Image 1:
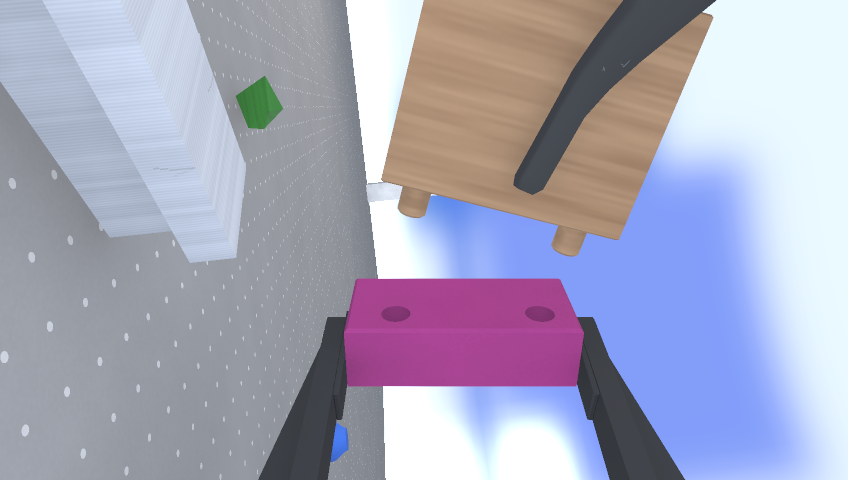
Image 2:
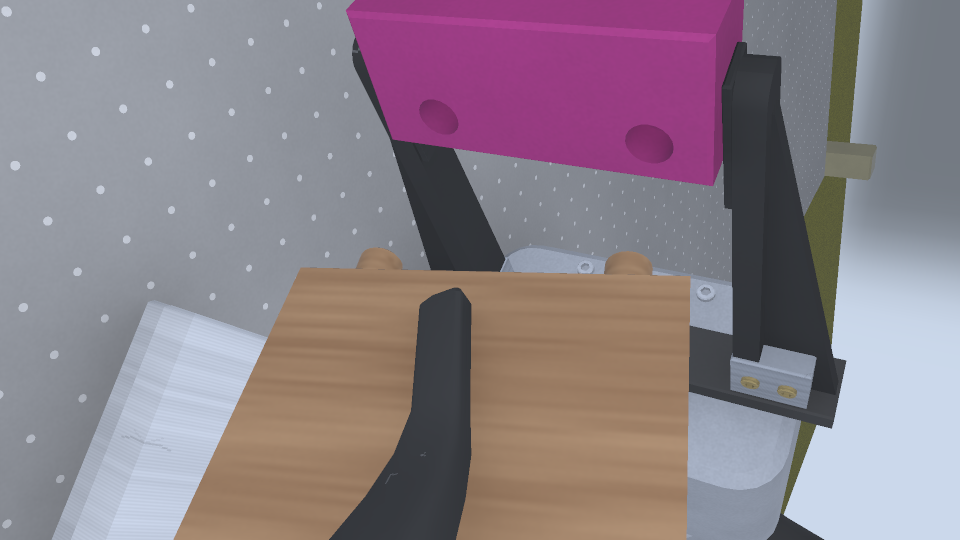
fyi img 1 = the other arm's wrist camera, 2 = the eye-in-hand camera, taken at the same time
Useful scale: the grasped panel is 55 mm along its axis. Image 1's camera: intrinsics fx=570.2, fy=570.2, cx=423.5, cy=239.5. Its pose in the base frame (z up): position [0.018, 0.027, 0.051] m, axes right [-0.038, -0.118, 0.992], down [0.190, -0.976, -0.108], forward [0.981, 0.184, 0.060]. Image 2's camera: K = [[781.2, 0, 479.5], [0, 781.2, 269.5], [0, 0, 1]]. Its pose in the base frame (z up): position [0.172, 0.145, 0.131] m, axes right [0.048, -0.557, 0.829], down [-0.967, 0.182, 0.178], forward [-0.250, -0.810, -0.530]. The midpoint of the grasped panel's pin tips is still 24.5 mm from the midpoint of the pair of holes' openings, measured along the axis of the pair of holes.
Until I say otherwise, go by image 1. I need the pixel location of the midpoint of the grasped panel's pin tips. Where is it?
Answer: (488,232)
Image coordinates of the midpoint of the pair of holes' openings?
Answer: (467,313)
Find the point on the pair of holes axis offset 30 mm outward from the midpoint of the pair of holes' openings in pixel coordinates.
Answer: (472,203)
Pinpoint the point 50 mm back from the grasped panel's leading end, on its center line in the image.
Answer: (563,3)
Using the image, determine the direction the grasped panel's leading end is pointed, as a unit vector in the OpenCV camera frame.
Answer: [-0.25, 0.89, 0.38]
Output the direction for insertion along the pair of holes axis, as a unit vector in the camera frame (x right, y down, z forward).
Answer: [0.00, 0.91, 0.42]
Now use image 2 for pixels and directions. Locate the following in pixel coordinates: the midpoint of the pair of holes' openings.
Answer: (537,130)
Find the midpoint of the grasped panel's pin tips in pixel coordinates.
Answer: (500,262)
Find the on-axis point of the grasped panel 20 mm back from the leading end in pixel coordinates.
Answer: (474,375)
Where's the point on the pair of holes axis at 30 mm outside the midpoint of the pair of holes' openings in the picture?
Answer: (456,266)
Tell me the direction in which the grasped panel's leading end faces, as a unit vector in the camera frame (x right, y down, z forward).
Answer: [0.19, -0.73, 0.66]
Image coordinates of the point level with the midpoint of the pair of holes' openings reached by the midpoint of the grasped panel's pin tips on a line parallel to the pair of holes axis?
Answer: (561,152)
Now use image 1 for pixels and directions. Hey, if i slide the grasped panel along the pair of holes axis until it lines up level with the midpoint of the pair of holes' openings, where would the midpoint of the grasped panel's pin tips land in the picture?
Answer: (483,322)
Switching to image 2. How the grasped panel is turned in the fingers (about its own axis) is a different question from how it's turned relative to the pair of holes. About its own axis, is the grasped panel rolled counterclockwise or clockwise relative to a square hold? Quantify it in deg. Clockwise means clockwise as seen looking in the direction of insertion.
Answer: Clockwise, 17°
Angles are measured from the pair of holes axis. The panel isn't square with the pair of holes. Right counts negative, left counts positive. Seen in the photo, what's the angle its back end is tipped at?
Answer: -11°
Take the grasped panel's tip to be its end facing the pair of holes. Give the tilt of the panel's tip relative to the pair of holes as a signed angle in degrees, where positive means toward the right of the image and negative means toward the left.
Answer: -11°
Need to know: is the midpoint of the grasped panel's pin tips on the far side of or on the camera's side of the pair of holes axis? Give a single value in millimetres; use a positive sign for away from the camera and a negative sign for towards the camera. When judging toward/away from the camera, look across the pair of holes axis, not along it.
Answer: 2
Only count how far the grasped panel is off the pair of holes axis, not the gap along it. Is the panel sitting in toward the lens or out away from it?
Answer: out
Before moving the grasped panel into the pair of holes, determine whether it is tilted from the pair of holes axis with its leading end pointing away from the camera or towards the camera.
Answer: Away
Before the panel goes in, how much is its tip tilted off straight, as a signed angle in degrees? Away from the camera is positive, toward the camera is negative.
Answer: +9°
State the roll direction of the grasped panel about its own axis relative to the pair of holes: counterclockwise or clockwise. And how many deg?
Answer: Clockwise, 1°
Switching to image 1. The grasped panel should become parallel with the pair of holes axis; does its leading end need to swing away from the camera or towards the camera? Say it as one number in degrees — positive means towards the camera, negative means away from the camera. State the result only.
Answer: -4
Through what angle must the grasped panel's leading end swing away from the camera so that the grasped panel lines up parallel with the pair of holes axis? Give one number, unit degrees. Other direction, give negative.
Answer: 4
